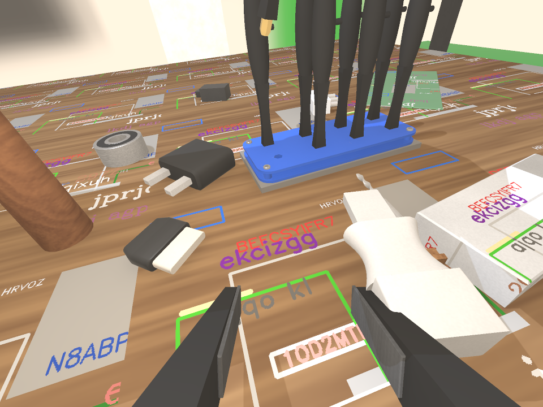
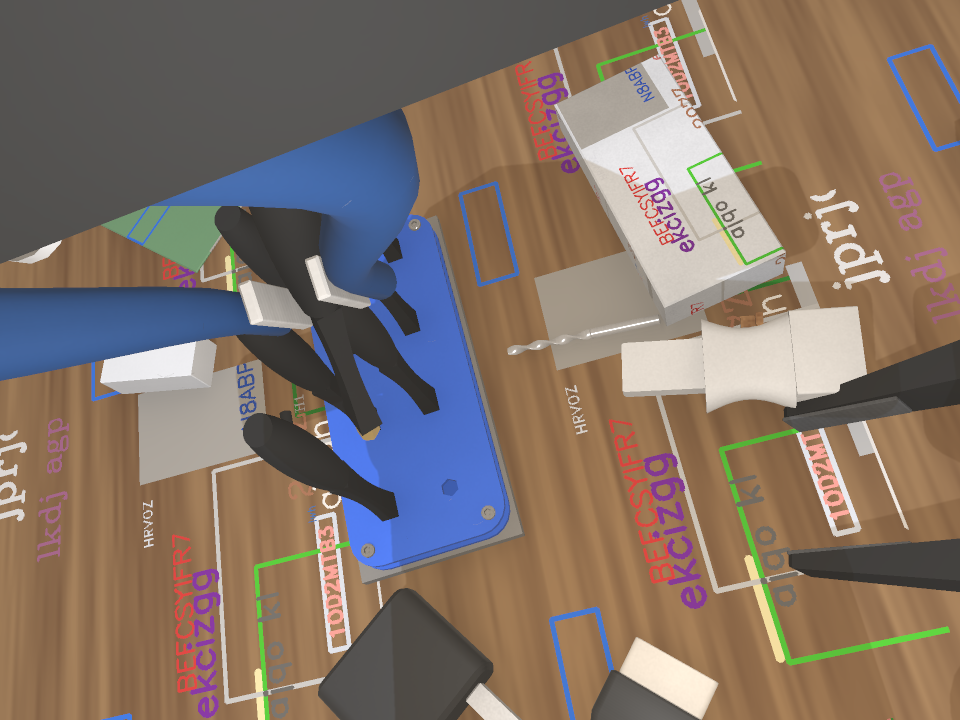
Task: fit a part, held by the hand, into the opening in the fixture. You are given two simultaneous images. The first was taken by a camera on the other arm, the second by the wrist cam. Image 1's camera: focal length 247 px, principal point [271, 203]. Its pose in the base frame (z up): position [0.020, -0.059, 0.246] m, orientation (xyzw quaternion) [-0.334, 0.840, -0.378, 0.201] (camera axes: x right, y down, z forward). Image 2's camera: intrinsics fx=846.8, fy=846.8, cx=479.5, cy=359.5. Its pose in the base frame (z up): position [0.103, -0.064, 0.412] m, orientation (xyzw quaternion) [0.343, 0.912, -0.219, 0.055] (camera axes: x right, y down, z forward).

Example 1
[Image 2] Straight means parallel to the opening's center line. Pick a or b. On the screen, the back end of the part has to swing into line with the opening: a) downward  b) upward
a

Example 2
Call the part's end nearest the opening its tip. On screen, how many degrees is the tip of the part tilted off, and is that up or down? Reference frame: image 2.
16°, down

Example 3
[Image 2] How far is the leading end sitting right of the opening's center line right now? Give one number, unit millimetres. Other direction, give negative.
-0.2

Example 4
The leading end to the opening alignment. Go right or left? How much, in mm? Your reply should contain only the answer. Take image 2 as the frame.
0.2 mm right

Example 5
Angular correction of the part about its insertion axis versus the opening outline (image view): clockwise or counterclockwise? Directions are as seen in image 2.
clockwise

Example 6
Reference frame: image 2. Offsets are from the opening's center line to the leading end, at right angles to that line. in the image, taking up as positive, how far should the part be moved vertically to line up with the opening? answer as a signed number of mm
+2.3 mm

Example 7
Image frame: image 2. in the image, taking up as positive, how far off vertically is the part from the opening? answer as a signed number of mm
-2.3 mm
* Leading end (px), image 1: [264, 35]
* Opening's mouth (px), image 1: [278, 156]
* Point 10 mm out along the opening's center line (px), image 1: [277, 141]
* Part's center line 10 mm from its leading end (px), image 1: [268, 9]
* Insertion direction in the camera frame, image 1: [0.08, 0.77, 0.63]
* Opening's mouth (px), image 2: [449, 487]
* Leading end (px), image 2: [370, 434]
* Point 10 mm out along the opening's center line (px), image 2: [440, 479]
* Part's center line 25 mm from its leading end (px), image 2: [345, 370]
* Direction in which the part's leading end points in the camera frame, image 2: [0.11, 0.62, 0.78]
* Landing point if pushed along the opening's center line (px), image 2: [449, 494]
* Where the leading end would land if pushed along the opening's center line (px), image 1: [274, 156]
